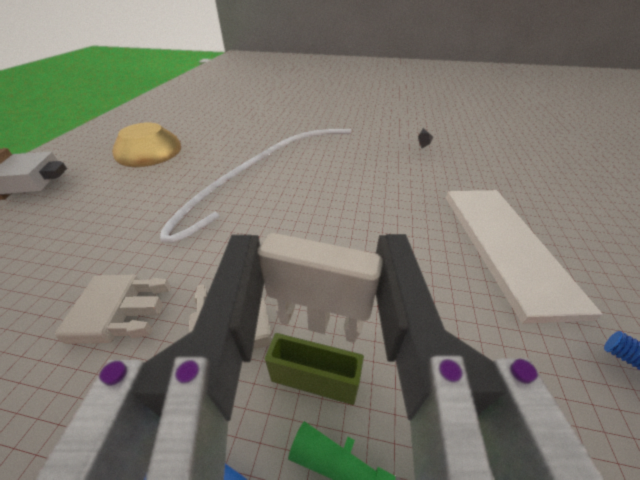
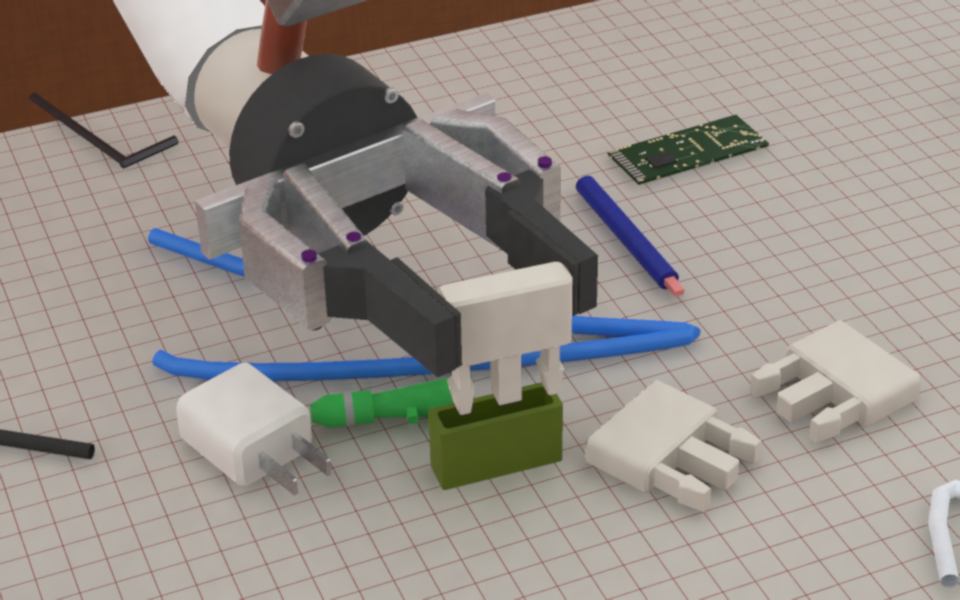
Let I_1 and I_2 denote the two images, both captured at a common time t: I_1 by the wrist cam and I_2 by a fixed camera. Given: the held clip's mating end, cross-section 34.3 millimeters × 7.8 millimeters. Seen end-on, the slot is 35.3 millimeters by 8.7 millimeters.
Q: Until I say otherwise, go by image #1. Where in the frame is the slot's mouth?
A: [314, 357]
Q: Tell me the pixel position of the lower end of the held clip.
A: [319, 324]
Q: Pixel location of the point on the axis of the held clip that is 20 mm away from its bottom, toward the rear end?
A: [319, 295]
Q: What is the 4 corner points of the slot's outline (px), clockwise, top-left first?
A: [277, 337], [358, 358], [354, 379], [270, 356]
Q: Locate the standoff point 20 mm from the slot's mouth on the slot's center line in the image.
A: [313, 332]
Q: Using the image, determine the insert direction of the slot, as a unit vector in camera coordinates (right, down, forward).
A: [0.00, 0.73, 0.69]
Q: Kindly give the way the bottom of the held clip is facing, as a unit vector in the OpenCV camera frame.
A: [0.00, 0.73, 0.69]
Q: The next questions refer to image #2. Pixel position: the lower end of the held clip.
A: [506, 395]
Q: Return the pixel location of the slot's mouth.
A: [495, 407]
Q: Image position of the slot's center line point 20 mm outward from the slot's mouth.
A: [494, 355]
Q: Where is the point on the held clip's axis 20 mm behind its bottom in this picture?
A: [505, 342]
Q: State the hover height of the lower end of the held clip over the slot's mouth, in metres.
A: 0.011
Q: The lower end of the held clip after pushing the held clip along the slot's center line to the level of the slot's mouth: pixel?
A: [506, 424]
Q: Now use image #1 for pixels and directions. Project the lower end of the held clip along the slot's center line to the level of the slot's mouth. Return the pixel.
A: [319, 338]
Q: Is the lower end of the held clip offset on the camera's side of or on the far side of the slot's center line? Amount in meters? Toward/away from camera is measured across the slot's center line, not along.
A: 0.008 m to the far side
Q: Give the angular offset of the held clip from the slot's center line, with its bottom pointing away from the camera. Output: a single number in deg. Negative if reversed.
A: 0.0
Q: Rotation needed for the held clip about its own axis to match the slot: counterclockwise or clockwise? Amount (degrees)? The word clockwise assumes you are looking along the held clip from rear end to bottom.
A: 1.4° counterclockwise
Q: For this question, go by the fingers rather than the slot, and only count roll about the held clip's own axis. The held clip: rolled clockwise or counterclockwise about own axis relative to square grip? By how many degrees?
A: 16.5° clockwise
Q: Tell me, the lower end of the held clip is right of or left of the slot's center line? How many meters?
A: 0.002 m right
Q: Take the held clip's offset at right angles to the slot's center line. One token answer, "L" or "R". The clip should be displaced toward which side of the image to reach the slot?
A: L
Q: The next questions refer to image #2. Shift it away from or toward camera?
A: Away
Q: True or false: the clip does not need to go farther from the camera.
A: False
